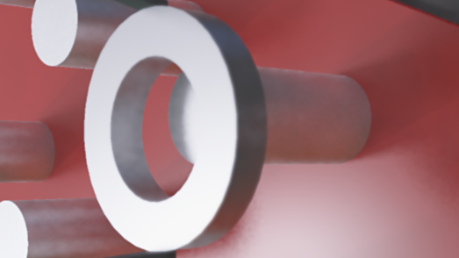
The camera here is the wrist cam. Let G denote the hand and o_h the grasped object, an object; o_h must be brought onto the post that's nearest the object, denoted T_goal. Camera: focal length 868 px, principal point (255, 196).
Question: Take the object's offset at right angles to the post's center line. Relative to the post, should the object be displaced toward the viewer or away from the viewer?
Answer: Toward the viewer

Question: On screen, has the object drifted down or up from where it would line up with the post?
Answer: Down

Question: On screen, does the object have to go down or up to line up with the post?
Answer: Up
